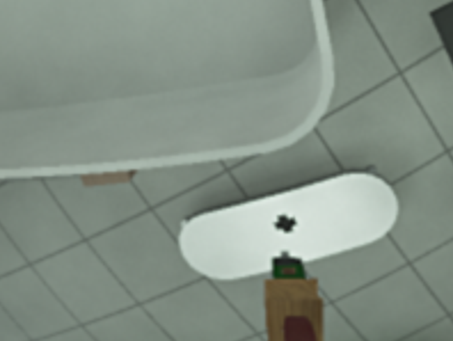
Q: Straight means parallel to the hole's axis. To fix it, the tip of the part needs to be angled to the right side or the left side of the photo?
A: It needs to be angled to the right side.
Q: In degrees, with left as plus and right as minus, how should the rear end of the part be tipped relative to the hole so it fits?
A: +5.8°
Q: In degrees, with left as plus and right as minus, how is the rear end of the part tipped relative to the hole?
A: -5.8°
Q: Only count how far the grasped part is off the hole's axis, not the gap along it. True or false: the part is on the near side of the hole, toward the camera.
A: True
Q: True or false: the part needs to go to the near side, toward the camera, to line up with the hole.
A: False
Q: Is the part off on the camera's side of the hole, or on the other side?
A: the camera's side
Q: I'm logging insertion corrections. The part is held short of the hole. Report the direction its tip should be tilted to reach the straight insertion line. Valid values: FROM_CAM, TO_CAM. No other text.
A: TO_CAM
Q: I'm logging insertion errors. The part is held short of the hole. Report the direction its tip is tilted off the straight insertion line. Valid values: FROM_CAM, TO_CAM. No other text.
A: FROM_CAM
